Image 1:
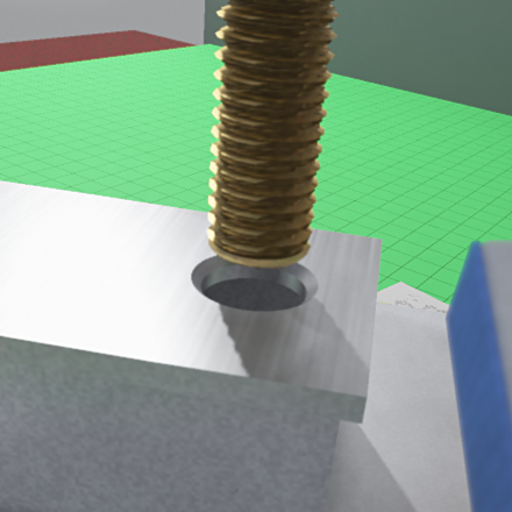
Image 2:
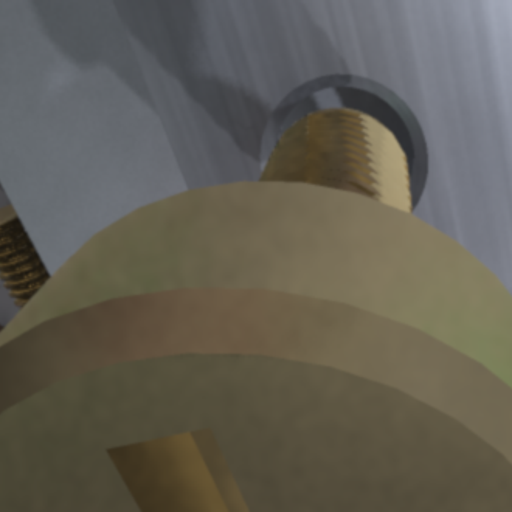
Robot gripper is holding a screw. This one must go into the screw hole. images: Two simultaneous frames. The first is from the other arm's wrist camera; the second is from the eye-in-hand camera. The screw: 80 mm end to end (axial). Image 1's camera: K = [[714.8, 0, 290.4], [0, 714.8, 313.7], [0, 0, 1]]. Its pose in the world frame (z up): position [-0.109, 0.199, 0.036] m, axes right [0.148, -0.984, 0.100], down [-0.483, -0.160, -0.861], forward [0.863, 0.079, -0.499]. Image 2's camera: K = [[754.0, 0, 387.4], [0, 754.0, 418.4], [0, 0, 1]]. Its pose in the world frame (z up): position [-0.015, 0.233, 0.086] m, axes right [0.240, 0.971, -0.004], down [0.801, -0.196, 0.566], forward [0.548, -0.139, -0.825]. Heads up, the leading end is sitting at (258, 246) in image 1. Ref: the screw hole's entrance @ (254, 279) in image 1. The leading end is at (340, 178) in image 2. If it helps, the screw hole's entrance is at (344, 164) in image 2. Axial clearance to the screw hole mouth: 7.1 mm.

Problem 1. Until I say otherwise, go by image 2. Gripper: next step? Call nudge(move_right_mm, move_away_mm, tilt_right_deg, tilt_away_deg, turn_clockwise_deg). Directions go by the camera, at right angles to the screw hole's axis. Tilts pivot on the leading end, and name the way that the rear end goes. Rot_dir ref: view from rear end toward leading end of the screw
nudge(0.3, 0.1, 0, 0, 0)
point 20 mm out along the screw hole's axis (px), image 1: (263, 182)
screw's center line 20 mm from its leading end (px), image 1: (267, 144)
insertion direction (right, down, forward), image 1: [-0.10, 0.86, 0.50]
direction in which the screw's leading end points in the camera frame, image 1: [-0.10, 0.86, 0.50]
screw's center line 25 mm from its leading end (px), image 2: (327, 245)
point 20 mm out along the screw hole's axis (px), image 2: (336, 210)
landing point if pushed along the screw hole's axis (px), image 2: (342, 164)
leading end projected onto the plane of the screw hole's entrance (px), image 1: (255, 279)

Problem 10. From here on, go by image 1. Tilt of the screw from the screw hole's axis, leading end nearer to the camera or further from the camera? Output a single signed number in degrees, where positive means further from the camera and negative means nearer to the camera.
0
